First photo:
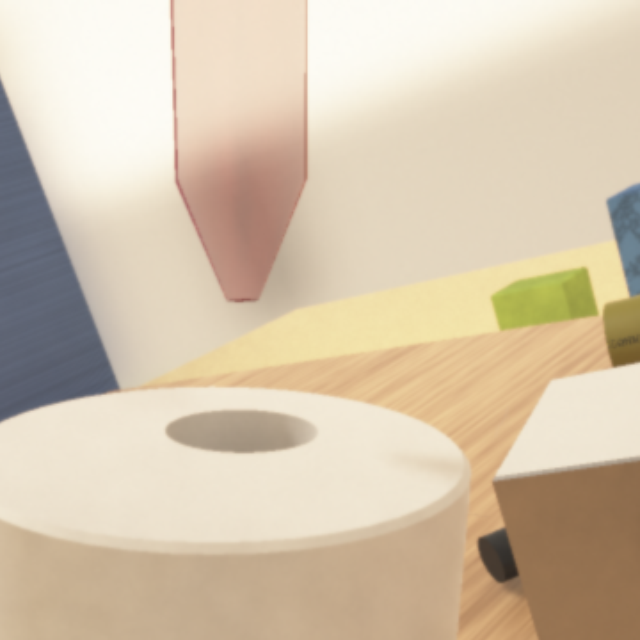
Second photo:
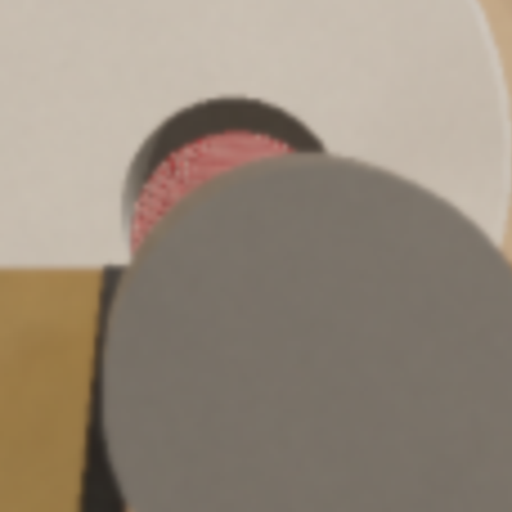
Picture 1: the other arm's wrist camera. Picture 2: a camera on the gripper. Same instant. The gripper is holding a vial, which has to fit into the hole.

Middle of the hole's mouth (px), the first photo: [241, 429]
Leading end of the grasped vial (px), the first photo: [242, 300]
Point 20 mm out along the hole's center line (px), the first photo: [243, 242]
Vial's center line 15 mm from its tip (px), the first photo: [240, 150]
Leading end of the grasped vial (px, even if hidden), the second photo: [227, 225]
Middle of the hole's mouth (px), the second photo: [232, 210]
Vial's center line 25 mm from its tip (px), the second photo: [247, 257]
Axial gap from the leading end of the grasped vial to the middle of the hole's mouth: 14.1 mm
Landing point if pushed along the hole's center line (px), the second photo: [231, 209]
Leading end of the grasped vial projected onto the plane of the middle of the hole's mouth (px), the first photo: [241, 429]
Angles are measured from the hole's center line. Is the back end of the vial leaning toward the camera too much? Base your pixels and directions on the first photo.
No
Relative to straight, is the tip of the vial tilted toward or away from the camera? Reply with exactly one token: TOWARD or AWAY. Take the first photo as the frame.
TOWARD
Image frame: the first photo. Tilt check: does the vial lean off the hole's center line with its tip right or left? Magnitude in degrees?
1 deg right
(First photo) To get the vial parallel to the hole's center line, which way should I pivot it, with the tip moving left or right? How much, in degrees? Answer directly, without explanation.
1 deg left
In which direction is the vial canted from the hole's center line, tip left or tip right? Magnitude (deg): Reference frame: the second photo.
4 deg left
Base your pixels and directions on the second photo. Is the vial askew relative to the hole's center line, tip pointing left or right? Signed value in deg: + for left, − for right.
4
